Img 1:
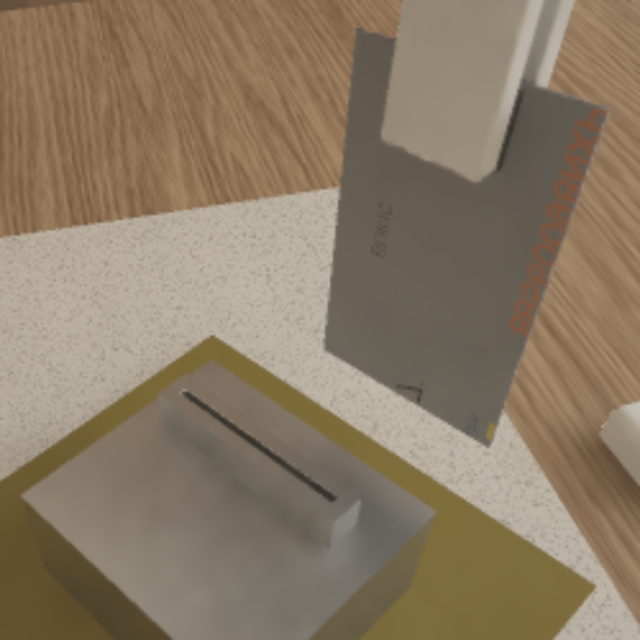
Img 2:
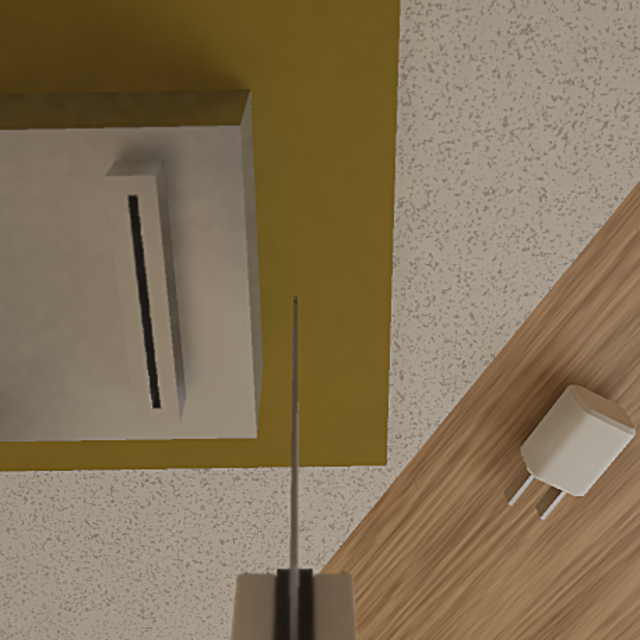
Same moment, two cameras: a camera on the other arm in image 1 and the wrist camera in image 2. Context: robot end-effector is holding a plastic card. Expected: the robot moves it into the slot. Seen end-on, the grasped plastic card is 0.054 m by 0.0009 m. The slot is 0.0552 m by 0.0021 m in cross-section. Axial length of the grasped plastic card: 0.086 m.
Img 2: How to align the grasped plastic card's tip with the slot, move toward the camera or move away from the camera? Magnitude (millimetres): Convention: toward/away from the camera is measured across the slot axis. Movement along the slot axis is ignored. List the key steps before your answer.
Img 2: tip at (296, 400), slot at (144, 308)
Img 1: tip at (401, 395), slot at (254, 441)
Let g be the gap along the axis, d the offset away from img 2's camera, and s the offset to the right in img 2
s ≈ 38.5 mm
In img 2 it looks 7.8 mm out along the axis: 0.48 g + 0.86 d - 0.18 s = 7.8
In img 1 it looks 14.1 mm out along the axis: 0.65 g - 0.61 d + 0.45 s = 14.1
Solving: g = 7.3 mm, d = 13.1 mm
So: 13.1 mm toward
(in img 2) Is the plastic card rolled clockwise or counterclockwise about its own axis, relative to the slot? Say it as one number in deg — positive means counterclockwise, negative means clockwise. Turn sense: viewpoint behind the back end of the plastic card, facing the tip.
-1
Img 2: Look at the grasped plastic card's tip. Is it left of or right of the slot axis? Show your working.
Tip at (296, 400), slot at (144, 308)
Gap along the axis ≈ 7.3 mm
Pushed straight in, it lands at (296, 384)
Its miss has a component of 162.4 px right
Scale that way ≈ 4.21 px/mm
Offset = 162.4 / 4.21 = 38.6 mm
So: Right
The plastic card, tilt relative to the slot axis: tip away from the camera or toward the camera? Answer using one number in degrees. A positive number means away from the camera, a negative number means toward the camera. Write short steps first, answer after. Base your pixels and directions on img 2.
If it were straight, the plastic card would be seen about 33° from end-on
It's seen about 31° from end-on
Its back end leans 33 - 31 = 2° toward the camera, so its tip points away from the camera
So: 2
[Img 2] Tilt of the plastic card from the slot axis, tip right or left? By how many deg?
0°
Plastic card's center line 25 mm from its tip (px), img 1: (417, 322)
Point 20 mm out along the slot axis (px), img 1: (256, 389)
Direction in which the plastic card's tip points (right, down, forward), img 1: [0.05, 0.65, 0.76]
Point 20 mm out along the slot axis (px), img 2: (128, 350)
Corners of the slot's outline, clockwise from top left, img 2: (127, 196), (137, 196), (160, 407), (152, 407)
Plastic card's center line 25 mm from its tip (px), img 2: (295, 462)
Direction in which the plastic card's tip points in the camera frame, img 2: [-0.01, -0.41, 0.91]
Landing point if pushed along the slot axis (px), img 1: (397, 413)
